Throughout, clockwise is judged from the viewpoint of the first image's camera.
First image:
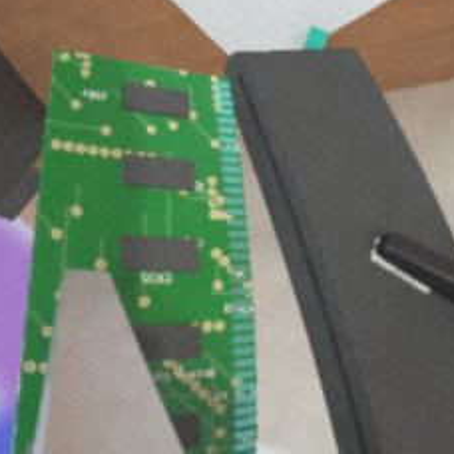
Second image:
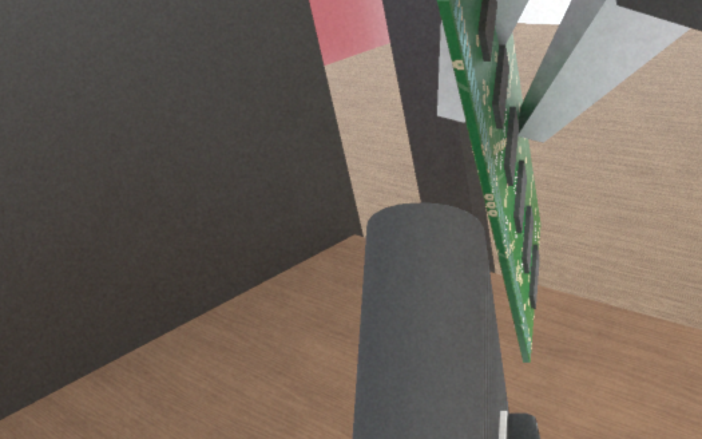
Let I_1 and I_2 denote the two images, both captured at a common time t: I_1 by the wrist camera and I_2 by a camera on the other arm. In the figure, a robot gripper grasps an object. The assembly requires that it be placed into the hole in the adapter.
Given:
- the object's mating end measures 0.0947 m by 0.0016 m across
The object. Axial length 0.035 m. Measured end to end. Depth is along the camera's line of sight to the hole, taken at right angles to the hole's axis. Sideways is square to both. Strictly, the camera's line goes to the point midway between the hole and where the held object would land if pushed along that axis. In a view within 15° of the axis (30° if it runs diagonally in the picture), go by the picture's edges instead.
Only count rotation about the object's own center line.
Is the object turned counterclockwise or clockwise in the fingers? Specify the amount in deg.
clockwise, 26°
